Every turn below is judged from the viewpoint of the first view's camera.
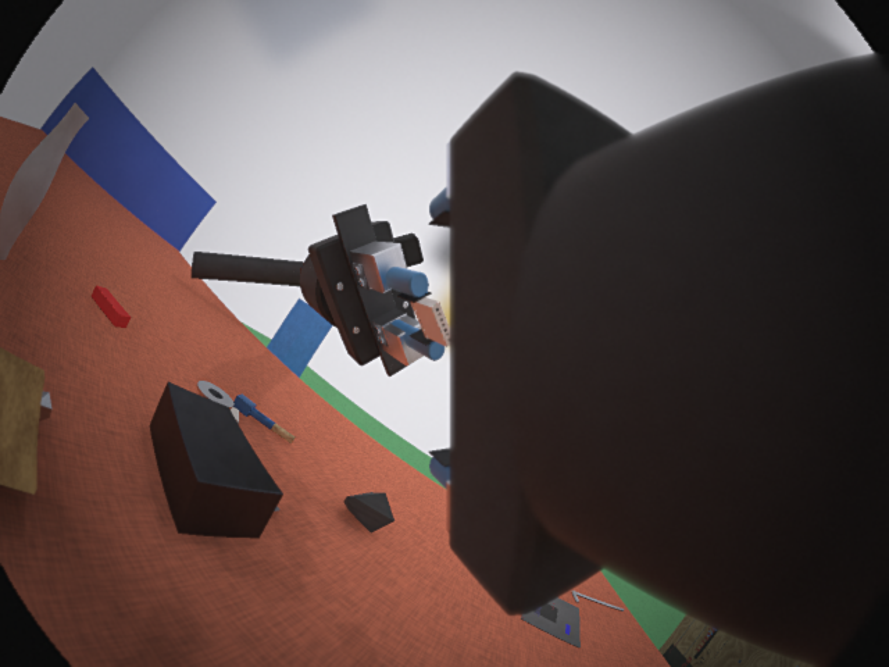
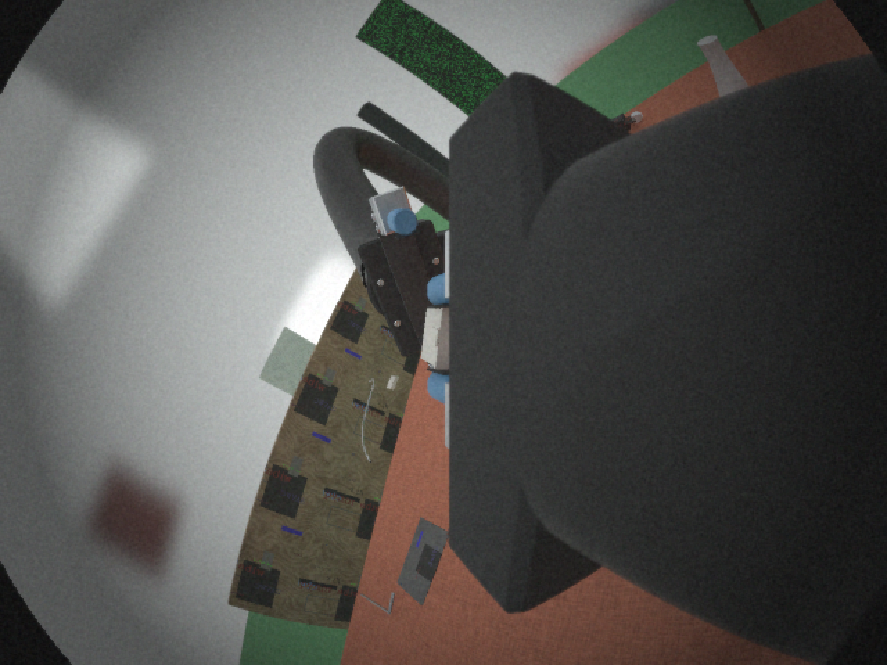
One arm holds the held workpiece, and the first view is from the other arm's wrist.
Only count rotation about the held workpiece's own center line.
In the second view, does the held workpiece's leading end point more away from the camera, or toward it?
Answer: away
